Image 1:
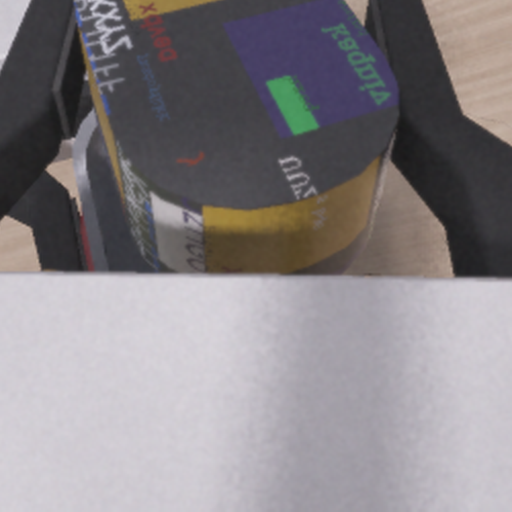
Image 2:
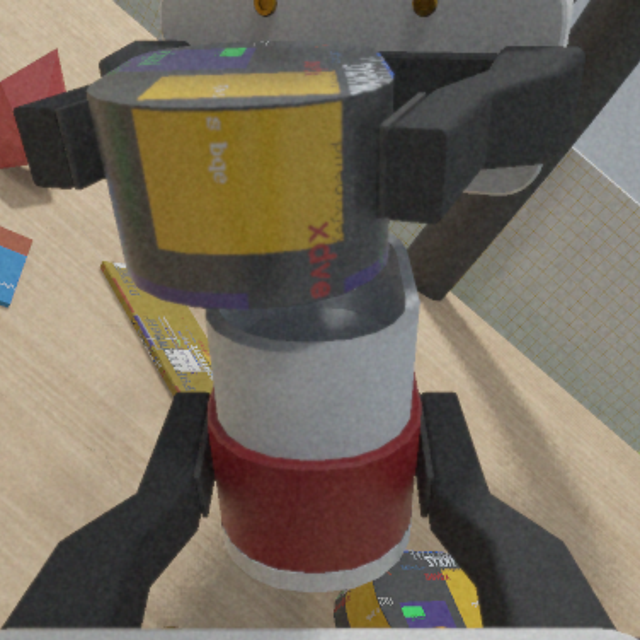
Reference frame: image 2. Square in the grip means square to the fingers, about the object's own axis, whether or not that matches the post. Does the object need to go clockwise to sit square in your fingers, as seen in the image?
Yes
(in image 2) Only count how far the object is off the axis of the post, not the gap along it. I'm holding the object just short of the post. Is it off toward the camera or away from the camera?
It's off toward the camera.
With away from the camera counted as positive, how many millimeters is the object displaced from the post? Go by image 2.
-1.1 mm
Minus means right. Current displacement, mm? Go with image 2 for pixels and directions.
8.8 mm
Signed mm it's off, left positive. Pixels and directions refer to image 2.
8.8 mm
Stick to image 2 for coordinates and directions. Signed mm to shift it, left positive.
-8.8 mm
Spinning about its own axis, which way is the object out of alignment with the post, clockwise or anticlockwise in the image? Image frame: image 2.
It's out anticlockwise.
